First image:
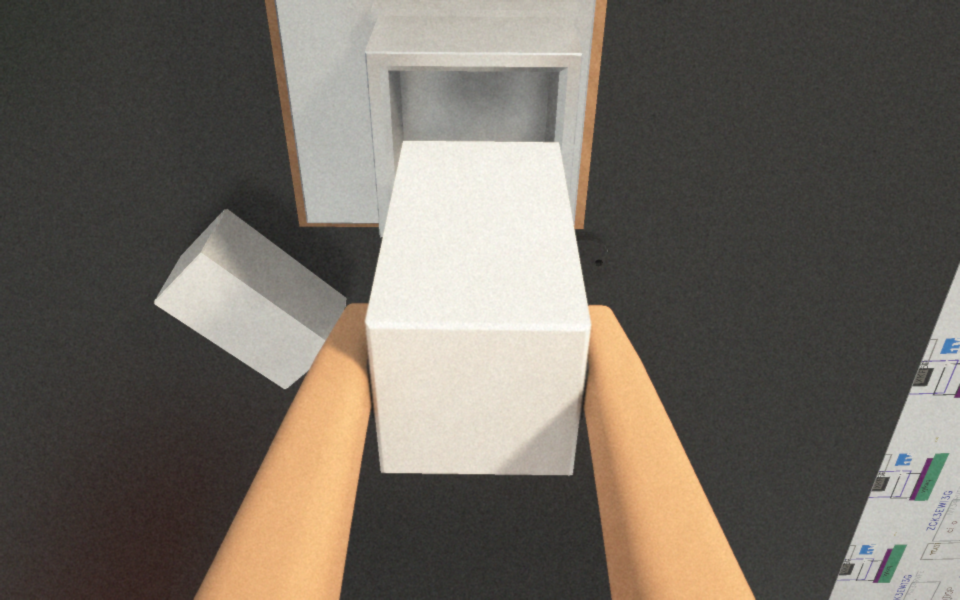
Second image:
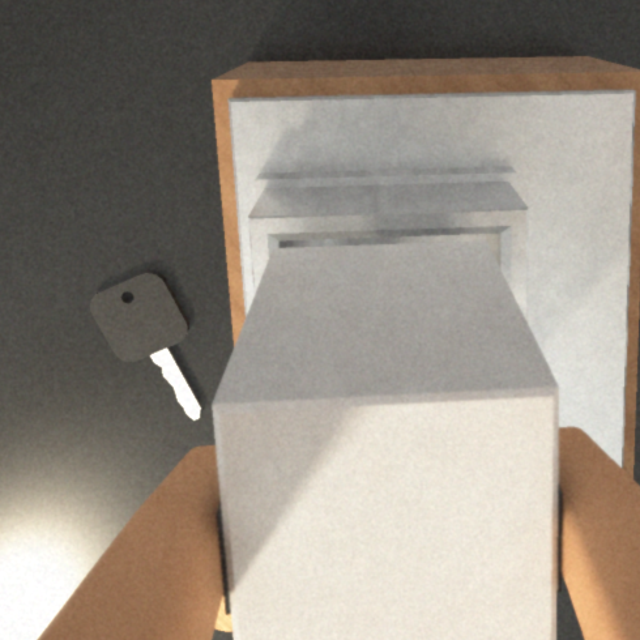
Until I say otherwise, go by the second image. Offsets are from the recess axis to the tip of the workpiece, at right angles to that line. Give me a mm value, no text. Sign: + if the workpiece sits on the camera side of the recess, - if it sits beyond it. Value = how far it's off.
7
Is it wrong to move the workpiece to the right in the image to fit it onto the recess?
No
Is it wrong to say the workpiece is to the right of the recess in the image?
Yes
